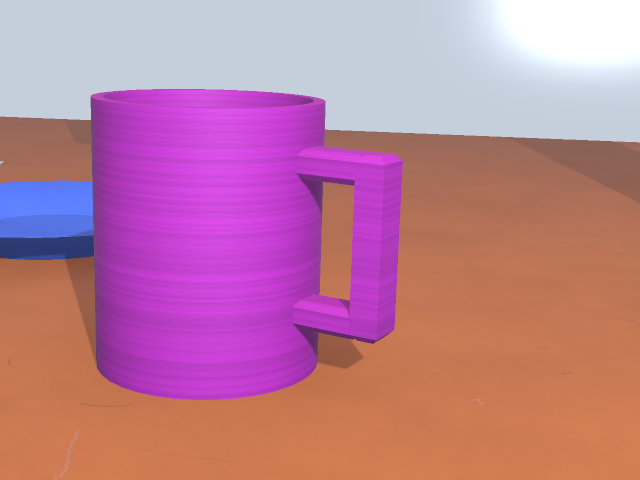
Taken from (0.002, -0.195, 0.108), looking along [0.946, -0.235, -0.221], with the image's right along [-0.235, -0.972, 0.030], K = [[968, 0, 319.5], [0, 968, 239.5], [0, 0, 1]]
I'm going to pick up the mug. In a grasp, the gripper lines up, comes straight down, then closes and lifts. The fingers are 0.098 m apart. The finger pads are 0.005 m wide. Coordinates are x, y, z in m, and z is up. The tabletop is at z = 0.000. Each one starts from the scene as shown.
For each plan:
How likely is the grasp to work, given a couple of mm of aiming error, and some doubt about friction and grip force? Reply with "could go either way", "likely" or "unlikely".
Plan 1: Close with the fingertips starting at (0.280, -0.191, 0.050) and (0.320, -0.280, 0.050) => likely
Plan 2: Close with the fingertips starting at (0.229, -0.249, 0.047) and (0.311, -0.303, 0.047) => likely
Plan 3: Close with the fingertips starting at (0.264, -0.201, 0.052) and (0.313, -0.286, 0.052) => could go either way
